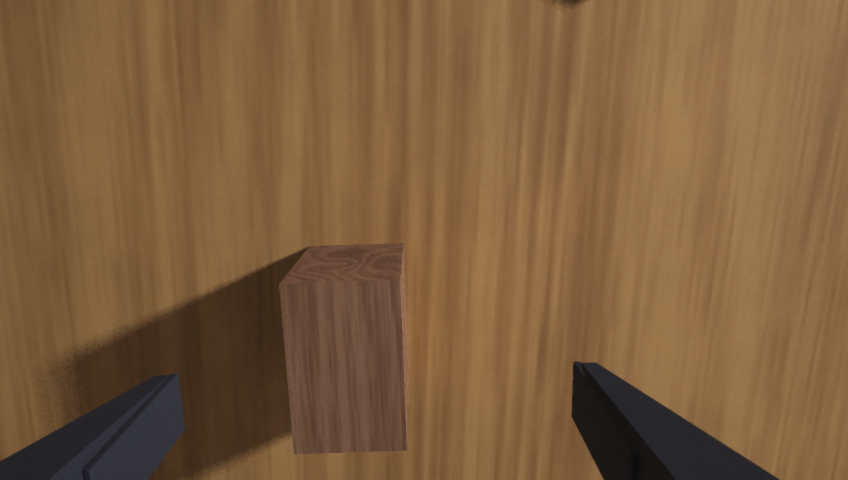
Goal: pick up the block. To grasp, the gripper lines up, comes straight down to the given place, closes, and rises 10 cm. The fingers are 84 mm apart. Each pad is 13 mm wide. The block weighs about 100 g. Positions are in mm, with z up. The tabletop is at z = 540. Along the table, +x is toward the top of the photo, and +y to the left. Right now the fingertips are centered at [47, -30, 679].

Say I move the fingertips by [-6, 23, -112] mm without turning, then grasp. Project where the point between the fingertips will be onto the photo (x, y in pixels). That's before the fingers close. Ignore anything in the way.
[339, 275]

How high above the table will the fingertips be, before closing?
26 mm

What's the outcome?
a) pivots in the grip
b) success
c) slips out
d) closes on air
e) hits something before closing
b

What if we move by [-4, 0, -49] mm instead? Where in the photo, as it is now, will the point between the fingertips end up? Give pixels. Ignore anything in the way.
[388, 328]

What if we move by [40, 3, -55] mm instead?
[376, 181]

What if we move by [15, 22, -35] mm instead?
[303, 281]

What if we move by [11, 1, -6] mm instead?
[375, 337]
